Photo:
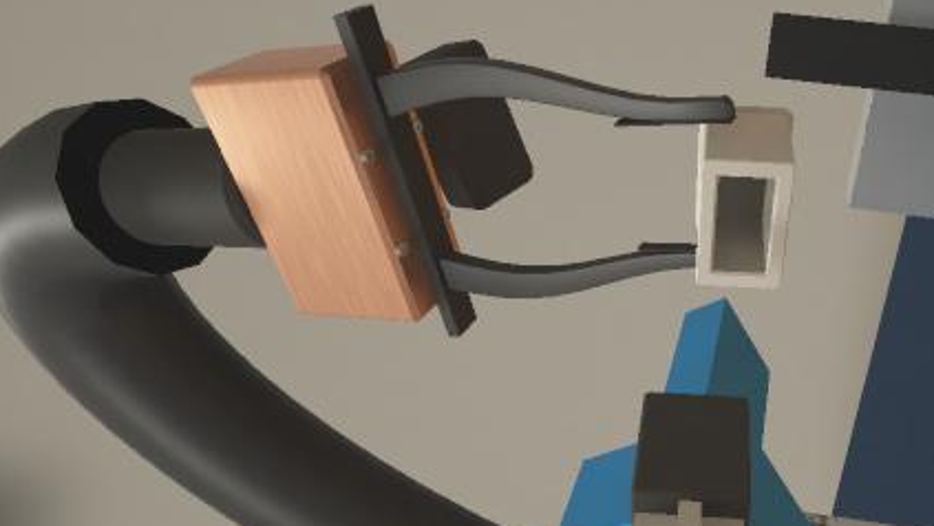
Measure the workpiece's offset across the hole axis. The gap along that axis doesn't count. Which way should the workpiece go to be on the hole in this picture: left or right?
right
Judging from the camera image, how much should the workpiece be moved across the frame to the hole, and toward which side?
4.0 mm toward the right
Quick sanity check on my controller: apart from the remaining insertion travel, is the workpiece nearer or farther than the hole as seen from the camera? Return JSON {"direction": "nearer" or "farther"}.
{"direction": "farther"}
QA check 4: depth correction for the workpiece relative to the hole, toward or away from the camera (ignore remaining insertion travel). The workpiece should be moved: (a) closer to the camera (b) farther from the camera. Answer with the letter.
a
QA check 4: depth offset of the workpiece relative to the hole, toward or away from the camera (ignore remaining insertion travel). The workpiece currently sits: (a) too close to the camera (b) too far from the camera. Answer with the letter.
b
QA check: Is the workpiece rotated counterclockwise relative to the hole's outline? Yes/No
Yes
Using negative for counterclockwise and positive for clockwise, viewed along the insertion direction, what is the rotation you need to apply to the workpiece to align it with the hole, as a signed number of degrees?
+31°
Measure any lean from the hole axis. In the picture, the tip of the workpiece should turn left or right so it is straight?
left
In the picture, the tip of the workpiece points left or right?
right
